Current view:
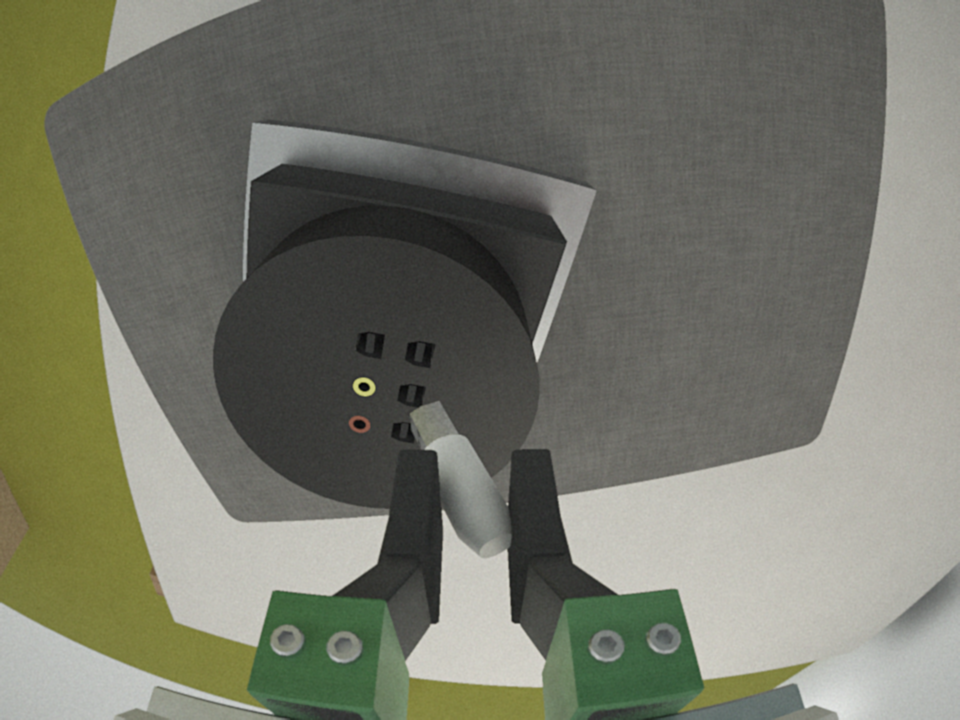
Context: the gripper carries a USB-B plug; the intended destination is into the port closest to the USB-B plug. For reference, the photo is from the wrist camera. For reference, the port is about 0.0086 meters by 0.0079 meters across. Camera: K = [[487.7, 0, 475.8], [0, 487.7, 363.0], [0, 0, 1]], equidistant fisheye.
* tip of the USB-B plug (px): (424, 416)
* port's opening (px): (419, 353)
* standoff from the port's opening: 30.4 mm
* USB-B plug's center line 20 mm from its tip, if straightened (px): (419, 478)
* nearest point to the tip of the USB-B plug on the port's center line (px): (411, 422)
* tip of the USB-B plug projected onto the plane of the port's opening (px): (430, 348)

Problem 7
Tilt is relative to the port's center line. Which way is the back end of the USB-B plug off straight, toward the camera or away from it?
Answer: Away from the camera, by 4.4°.

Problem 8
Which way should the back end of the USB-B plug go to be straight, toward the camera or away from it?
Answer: Toward the camera, by 4.4°.

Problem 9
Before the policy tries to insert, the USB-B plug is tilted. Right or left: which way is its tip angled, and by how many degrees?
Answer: Left, 24.6 degrees

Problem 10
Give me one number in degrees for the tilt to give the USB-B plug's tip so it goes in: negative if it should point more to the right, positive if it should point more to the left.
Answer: -24.6°

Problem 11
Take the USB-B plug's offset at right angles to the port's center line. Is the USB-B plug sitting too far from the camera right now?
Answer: No

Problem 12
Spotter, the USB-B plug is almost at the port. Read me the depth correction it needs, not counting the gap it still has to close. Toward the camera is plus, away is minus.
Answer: -2.2 mm

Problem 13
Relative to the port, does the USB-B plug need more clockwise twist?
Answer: Yes.

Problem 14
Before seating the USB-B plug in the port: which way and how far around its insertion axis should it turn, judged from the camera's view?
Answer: clockwise 13.8°
